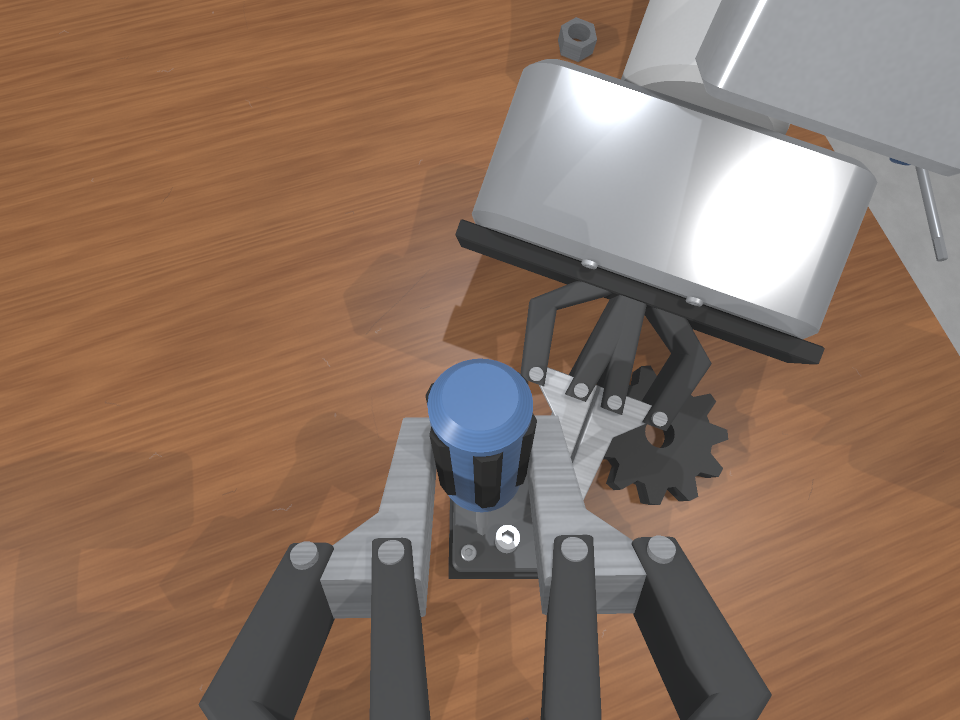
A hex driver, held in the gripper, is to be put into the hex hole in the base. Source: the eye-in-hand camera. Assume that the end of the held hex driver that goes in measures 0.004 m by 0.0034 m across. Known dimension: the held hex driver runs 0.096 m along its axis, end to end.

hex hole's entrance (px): [508, 537]
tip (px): [482, 529]
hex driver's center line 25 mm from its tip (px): [482, 507]
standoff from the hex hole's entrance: 0.3 mm
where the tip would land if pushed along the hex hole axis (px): [482, 530]
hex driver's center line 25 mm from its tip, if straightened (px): [487, 508]

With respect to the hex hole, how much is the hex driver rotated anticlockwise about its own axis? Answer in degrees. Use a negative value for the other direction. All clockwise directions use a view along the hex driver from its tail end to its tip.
0

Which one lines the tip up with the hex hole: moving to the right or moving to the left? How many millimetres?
9.0 mm right

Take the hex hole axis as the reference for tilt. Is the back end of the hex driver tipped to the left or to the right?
left
